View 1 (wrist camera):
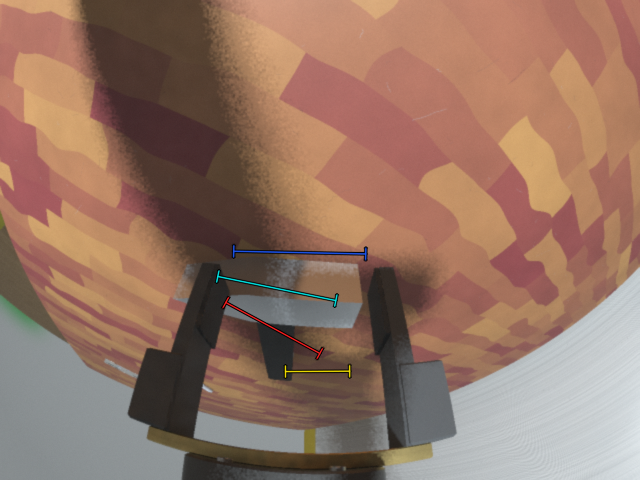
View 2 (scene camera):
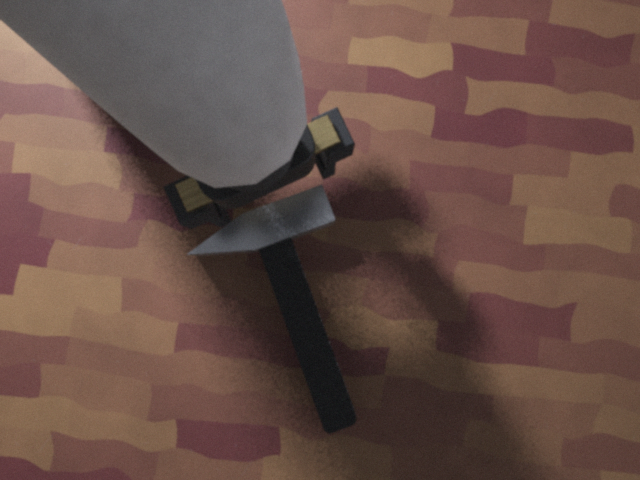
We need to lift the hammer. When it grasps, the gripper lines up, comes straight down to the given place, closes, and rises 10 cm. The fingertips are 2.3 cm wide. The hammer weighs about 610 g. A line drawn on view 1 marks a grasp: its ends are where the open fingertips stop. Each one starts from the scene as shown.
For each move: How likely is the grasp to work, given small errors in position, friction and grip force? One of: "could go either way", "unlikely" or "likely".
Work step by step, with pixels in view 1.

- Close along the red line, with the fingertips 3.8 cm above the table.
Open fingertips: (225, 302) and (319, 353)
Way in: clear.
Between the pads: nothing. They close 1.0 cm short of it.
Answer: unlikely

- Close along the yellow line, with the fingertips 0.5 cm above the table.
Open fingertips: (285, 371) and (349, 371)
Way in: clear.
Between the pads: nothing. They close 0.3 cm to the side of it.
Answer: unlikely
